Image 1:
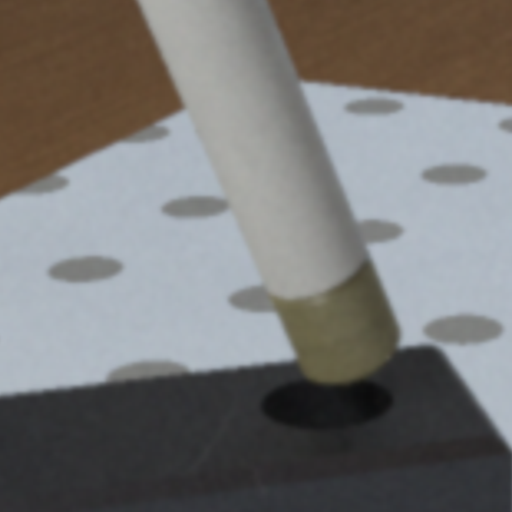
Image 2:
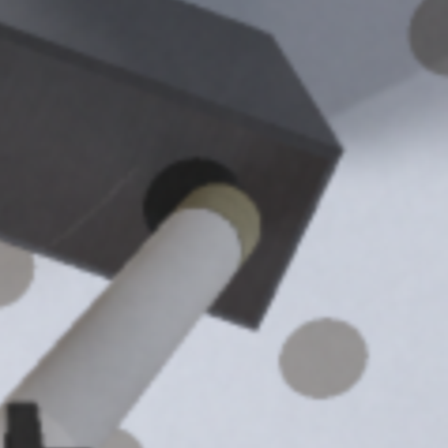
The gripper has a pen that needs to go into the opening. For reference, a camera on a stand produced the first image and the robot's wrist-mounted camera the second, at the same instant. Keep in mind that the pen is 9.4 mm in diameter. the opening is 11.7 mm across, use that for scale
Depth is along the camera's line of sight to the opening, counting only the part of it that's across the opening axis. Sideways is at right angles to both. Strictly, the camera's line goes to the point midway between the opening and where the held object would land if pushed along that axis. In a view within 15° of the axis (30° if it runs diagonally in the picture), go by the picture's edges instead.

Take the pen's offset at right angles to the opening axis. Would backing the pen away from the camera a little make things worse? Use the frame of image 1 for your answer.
Yes

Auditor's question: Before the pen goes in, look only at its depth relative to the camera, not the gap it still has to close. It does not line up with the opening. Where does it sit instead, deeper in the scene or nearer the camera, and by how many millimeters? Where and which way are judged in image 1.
Deeper in the scene, 0.9 mm

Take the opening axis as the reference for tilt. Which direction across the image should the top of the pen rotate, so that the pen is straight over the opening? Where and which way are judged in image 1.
Right

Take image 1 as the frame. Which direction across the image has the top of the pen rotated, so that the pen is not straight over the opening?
Left

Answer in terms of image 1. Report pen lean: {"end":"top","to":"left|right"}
{"end":"top","to":"left"}

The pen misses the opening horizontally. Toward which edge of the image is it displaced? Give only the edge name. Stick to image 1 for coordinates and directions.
right

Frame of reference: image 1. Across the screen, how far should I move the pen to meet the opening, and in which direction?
2.6 mm to the left

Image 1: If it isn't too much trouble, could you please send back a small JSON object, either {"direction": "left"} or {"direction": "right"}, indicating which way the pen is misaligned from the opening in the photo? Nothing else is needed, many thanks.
{"direction": "right"}

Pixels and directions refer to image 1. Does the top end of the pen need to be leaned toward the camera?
No

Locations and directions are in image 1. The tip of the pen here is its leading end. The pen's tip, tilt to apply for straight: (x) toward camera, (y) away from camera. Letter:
x

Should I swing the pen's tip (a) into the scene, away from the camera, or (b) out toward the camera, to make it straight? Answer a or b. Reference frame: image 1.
b
